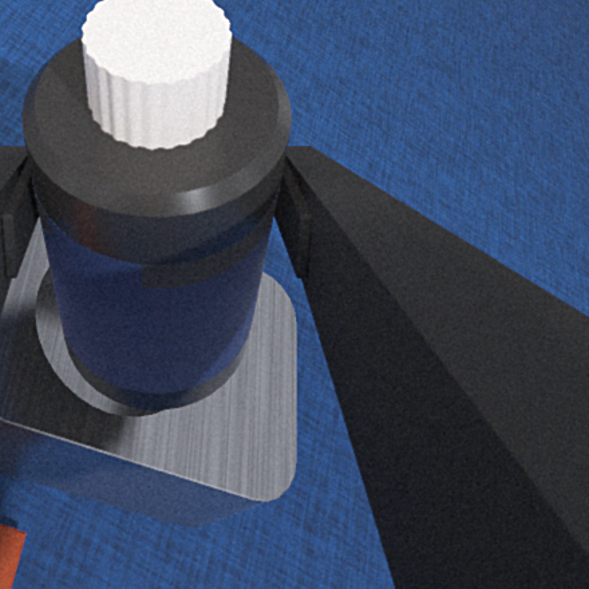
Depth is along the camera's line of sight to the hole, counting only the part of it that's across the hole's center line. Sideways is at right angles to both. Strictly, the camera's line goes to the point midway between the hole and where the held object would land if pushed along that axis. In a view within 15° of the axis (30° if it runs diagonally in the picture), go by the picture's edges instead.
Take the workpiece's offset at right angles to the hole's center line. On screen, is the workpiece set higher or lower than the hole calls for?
lower

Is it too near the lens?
Yes

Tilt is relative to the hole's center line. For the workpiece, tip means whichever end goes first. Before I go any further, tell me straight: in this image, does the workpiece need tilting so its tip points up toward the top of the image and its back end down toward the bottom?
Yes

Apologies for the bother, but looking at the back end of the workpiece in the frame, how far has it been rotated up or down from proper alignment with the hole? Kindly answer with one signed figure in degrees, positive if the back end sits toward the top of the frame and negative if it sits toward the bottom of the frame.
+21.9°

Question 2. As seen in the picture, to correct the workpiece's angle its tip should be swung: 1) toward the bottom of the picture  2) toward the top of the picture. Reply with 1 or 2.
2

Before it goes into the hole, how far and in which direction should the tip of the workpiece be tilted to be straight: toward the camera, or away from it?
19.2° toward the camera

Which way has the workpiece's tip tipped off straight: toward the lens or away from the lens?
Away from the lens, by 19.2°.
